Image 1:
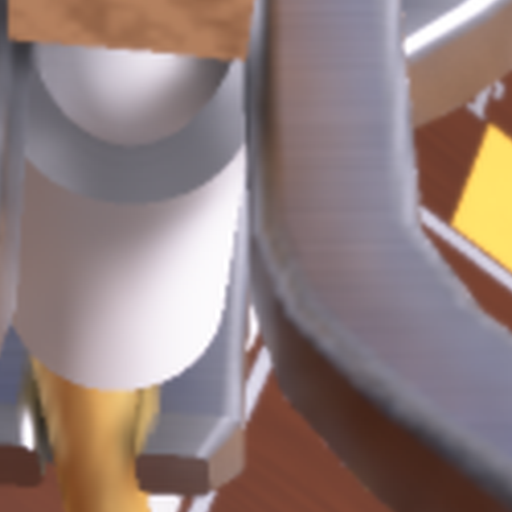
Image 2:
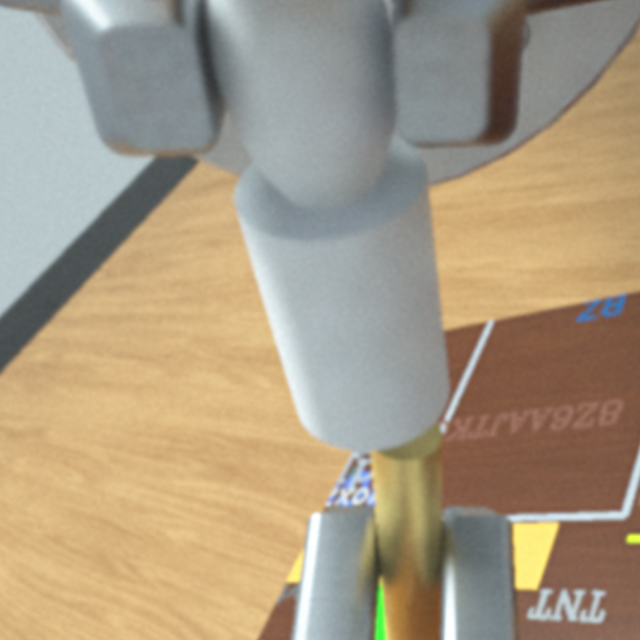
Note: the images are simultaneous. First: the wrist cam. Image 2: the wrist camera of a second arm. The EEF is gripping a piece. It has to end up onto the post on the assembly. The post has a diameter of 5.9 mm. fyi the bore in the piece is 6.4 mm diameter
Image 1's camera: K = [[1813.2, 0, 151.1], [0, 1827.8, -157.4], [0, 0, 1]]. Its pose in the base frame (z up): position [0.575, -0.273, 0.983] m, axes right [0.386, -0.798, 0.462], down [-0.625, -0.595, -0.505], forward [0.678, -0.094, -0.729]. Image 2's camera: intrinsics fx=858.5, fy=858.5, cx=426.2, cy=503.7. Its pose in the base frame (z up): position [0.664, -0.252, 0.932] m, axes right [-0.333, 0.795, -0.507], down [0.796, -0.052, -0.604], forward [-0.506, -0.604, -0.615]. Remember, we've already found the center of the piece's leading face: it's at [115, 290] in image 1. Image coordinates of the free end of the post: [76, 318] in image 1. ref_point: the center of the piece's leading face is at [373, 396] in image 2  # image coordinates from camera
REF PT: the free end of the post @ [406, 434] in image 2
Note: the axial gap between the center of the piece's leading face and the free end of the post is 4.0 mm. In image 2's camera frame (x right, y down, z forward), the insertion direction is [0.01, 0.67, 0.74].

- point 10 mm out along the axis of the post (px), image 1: [63, 236]
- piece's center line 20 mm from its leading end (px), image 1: [130, 73]
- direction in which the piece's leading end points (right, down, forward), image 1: [-0.05, 0.68, 0.73]
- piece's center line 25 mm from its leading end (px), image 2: [307, 70]
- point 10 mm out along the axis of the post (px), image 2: [402, 333]
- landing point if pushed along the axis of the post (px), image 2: [376, 434]
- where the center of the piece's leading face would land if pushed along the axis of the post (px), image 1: [118, 321]
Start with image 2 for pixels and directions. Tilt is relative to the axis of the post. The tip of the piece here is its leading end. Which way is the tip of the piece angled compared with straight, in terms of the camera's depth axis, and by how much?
Away from the camera, 4°
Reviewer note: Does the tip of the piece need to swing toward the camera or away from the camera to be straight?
The tip needs to swing 4° toward the camera.
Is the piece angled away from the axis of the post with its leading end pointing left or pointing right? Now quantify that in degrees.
right, 5°
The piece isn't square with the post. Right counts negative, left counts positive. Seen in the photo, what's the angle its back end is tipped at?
5°
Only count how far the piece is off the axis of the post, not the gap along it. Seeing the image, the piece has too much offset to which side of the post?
The left
